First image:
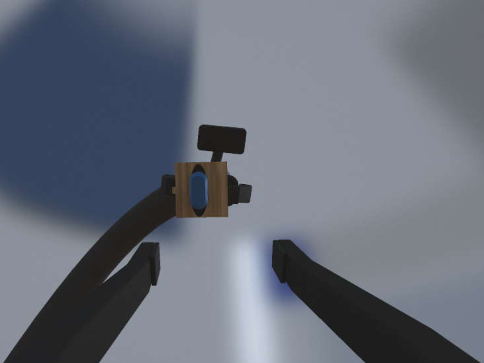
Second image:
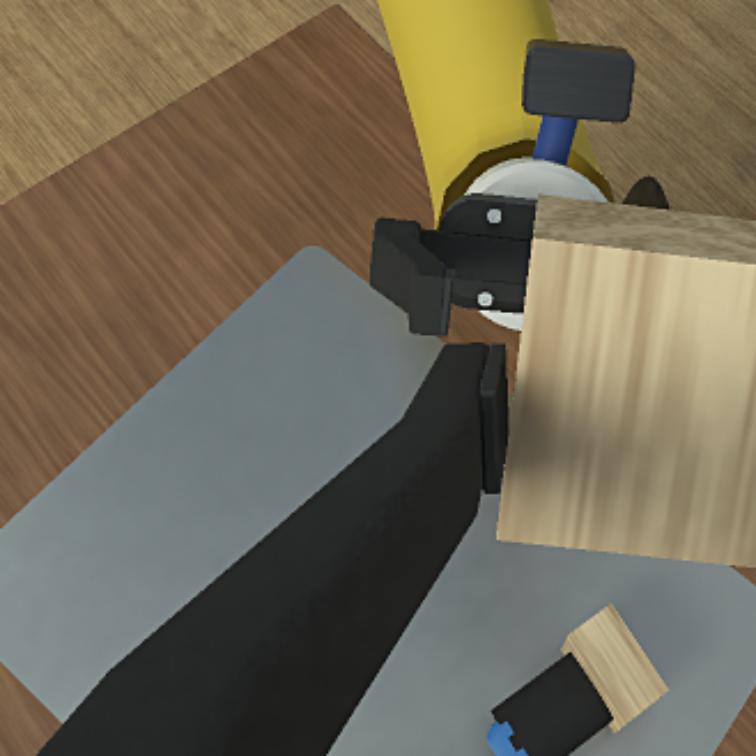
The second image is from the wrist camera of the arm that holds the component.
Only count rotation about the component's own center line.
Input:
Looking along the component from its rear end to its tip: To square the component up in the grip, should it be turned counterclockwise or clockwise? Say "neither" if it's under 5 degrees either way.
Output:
Counterclockwise
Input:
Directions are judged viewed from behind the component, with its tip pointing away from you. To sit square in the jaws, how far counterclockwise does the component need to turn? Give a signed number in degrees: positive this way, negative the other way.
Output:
9
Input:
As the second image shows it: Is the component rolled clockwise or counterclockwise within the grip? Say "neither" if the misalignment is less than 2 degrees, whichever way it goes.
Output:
Clockwise
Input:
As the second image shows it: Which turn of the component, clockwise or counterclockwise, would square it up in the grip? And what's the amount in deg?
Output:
Counterclockwise, 9 degrees
